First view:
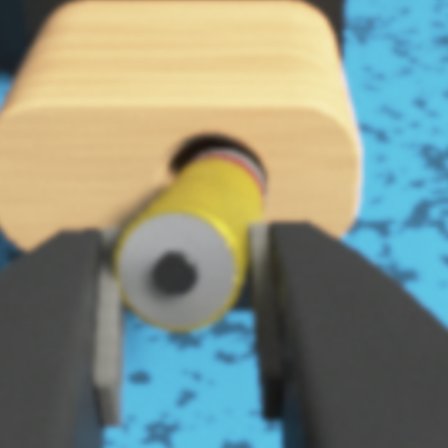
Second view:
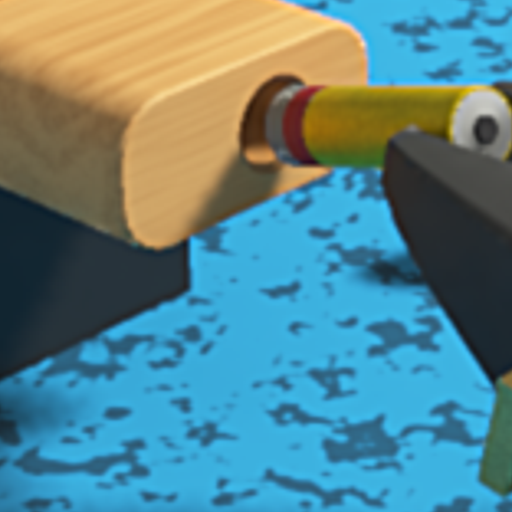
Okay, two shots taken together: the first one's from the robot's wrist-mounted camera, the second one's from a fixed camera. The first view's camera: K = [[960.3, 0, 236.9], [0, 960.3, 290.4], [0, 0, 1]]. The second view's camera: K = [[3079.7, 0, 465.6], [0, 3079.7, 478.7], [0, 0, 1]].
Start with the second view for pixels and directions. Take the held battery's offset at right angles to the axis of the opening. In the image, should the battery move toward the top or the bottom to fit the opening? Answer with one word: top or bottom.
bottom

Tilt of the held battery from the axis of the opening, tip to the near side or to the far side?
Far side

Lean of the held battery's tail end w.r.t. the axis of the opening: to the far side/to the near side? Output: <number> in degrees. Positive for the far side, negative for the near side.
-14

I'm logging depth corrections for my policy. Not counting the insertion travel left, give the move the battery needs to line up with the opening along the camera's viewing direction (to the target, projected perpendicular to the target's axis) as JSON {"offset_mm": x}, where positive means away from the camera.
{"offset_mm": -1.5}

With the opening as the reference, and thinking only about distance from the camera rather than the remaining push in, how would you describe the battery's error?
Further from the camera than the target

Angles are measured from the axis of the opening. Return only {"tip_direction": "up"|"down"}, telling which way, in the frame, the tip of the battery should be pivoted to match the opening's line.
{"tip_direction": "up"}

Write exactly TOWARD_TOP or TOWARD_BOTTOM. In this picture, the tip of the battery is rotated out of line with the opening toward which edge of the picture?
TOWARD_BOTTOM

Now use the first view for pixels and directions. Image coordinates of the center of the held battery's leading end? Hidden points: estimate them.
(222, 194)

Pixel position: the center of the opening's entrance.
(211, 184)

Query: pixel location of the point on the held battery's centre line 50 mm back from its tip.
(176, 271)

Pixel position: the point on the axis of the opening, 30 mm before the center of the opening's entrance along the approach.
(205, 285)

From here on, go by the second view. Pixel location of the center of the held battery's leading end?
(296, 126)

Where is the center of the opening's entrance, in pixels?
(276, 124)

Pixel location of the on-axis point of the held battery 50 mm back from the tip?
(483, 129)

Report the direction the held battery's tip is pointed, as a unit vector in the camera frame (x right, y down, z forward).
[-0.65, -0.10, 0.75]

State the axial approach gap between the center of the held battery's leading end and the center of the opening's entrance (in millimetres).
3.3 mm

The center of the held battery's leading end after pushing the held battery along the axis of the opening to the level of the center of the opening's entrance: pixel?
(283, 121)

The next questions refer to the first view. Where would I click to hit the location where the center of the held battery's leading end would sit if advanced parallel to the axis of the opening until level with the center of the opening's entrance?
(222, 185)
